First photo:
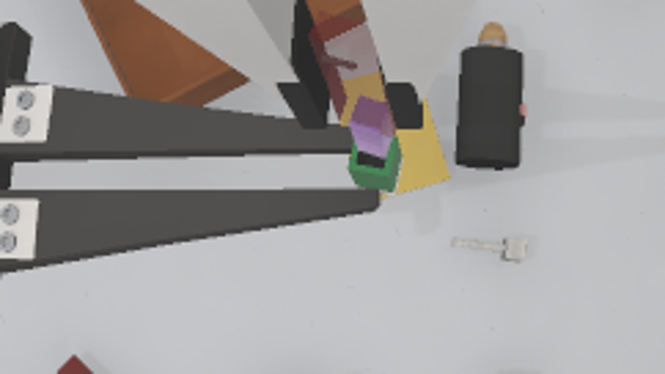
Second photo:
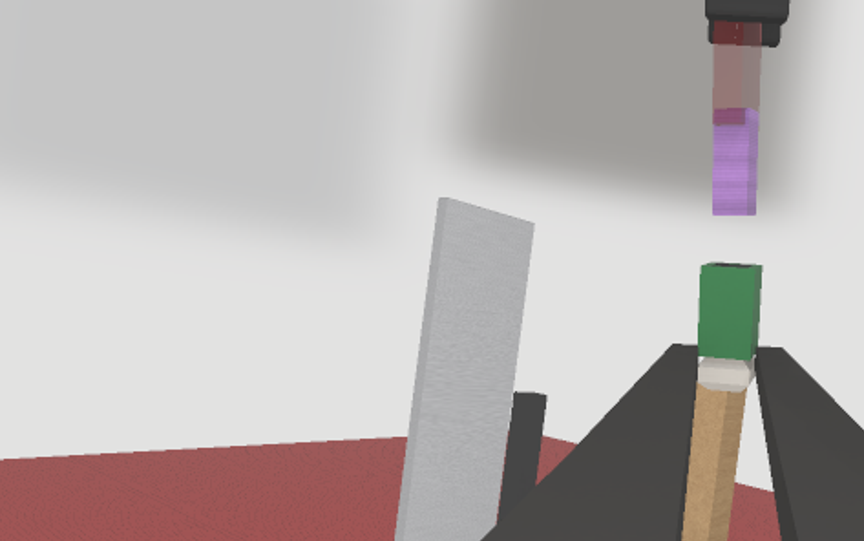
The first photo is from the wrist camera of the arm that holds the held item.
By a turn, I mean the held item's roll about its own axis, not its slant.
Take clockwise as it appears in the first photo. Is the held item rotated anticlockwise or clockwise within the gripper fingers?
clockwise

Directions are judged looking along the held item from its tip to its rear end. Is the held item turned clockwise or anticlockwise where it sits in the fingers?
anticlockwise

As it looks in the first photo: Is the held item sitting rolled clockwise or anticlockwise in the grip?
clockwise
